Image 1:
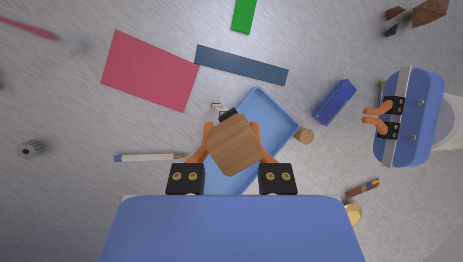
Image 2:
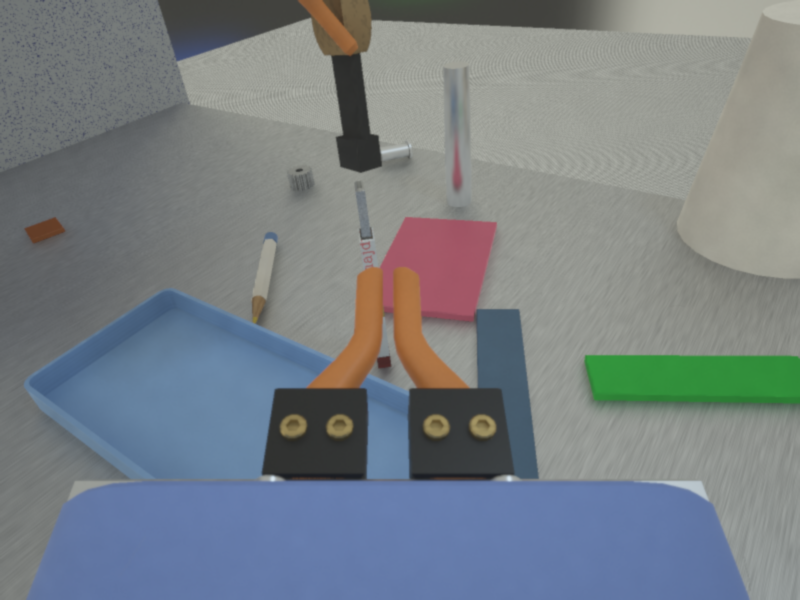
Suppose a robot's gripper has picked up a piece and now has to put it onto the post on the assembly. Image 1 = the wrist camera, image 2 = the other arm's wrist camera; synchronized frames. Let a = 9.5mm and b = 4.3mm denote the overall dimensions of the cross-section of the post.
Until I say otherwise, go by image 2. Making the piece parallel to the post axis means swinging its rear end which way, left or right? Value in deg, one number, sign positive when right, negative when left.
0

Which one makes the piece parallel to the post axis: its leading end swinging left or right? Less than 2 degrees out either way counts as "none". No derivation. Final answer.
none

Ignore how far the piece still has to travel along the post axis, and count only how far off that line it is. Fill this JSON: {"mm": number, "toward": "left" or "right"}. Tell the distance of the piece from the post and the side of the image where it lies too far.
{"mm": 1.9, "toward": "right"}

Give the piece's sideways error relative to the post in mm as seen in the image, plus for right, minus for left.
+1.9 mm

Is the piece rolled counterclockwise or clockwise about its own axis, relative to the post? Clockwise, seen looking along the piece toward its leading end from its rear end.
counterclockwise

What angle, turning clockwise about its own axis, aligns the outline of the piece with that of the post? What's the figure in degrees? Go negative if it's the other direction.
+31

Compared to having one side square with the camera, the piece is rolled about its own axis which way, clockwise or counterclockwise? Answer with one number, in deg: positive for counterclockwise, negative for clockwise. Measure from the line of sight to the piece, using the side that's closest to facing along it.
+32

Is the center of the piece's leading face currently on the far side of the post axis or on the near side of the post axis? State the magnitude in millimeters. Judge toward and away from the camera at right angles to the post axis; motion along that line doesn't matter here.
far side, 0.1 mm

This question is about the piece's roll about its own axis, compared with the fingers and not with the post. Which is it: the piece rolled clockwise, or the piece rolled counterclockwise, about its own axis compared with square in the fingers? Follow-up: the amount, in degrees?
counterclockwise, 31 degrees

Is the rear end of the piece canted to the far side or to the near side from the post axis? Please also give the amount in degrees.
far side, 9 degrees

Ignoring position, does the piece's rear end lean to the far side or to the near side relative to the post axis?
far side

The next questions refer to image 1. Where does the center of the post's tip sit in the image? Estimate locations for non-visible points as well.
[228, 117]

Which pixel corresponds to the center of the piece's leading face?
[229, 116]

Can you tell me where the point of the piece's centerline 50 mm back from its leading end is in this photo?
[231, 129]

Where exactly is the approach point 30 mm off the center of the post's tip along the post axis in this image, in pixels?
[234, 123]

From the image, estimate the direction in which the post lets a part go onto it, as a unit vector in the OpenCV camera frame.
[-0.19, -0.24, 0.95]

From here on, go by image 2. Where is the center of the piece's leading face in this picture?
[361, 166]

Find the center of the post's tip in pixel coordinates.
[359, 184]

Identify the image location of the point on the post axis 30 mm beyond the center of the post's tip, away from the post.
[349, 117]

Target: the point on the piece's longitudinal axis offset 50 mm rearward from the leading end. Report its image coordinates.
[343, 41]

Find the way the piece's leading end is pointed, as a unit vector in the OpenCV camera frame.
[0.11, 0.87, 0.47]

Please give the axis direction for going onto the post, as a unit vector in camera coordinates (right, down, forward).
[0.10, 0.79, 0.60]

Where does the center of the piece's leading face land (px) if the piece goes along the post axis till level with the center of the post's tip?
[363, 183]

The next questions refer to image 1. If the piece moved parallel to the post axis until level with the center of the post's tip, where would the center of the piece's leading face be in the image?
[228, 115]
